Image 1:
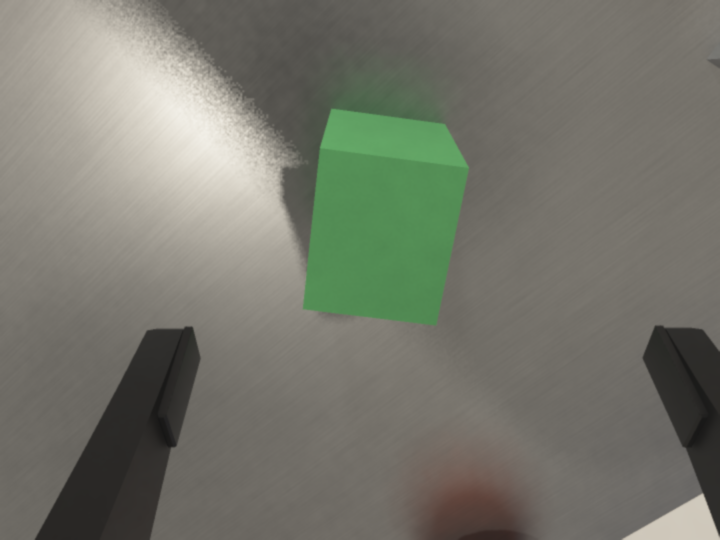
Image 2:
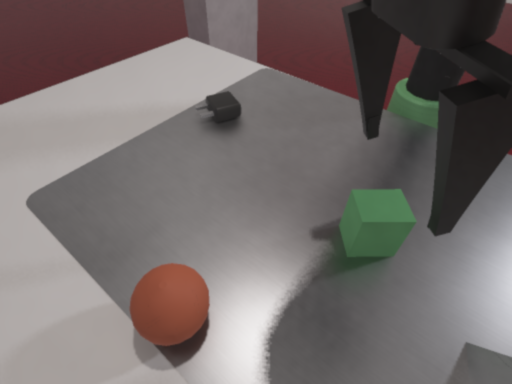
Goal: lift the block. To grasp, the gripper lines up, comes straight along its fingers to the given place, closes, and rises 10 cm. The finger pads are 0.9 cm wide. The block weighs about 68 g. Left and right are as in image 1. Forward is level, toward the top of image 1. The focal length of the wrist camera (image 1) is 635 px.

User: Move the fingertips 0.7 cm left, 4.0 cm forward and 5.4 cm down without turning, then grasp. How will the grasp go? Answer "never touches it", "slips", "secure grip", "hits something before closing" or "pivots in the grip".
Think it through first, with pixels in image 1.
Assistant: Open fingertips: (205, 84) and (558, 82)
Their height above the table: 3.6 cm
Way in: clear.
Between the pads: nothing. They close 0.4 cm to the side of it.
Answer: never touches it

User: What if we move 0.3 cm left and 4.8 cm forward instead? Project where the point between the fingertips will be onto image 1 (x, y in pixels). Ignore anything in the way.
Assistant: (413, 79)

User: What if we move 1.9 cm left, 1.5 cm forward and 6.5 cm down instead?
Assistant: (337, 172)
